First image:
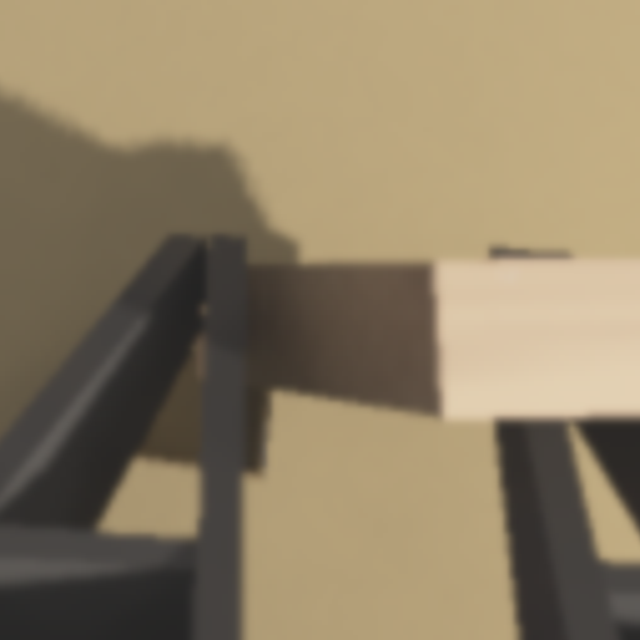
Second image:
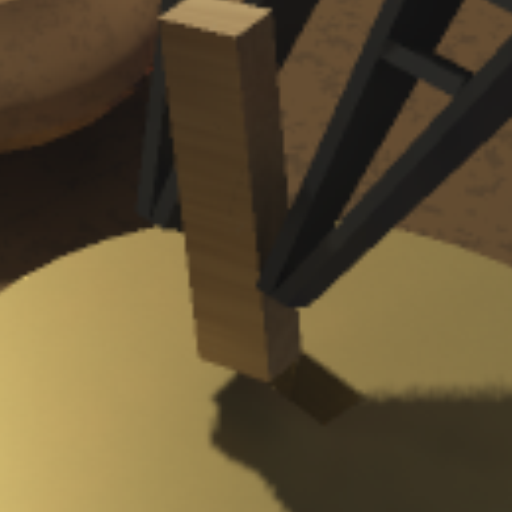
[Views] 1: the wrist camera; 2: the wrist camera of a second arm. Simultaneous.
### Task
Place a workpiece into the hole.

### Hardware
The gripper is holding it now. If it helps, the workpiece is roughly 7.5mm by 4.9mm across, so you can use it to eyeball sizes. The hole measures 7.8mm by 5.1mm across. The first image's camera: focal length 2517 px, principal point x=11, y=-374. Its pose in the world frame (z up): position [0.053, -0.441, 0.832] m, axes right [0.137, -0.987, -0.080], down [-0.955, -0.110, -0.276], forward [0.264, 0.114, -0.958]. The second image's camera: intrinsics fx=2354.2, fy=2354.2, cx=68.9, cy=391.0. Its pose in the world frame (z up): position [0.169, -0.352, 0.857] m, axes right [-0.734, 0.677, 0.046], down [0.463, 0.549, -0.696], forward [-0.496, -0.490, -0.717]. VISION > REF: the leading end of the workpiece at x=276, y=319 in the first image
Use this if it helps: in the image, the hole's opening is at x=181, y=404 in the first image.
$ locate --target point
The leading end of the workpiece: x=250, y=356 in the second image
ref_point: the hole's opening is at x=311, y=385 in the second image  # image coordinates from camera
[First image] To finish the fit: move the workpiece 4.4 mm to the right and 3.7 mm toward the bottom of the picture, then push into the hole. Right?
No. That move goes the wrong way. Swing the workpiece's rear end 14° to the left, pivoting on its tip. Turn it 9° clockwise, as seen from its rear end. Move the workpiece 4.4 mm to the left and 3.7 mm toward the bottom of the picture. Then slide it straight in.
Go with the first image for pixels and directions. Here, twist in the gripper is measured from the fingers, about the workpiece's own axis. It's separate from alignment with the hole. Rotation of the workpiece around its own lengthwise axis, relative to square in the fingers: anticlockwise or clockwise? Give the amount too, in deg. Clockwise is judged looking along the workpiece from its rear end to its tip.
anticlockwise, 4°
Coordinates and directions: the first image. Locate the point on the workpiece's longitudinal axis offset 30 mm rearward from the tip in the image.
x=519, y=335
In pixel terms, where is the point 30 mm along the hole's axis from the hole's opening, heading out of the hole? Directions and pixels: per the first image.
x=168, y=419
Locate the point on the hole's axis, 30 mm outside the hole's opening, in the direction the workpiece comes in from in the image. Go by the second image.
x=356, y=118
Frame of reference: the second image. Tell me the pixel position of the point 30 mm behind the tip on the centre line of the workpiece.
x=218, y=46
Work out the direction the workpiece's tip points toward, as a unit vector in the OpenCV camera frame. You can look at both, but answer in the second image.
[0.13, 0.81, 0.57]
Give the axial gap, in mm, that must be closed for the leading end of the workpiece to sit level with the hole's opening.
3.4 mm
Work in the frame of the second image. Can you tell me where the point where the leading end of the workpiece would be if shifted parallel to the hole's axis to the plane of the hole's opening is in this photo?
x=246, y=383
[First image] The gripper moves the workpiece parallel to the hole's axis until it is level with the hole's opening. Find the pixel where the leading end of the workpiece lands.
x=274, y=320
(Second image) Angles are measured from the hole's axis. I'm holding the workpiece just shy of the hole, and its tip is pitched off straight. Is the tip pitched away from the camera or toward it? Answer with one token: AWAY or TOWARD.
TOWARD
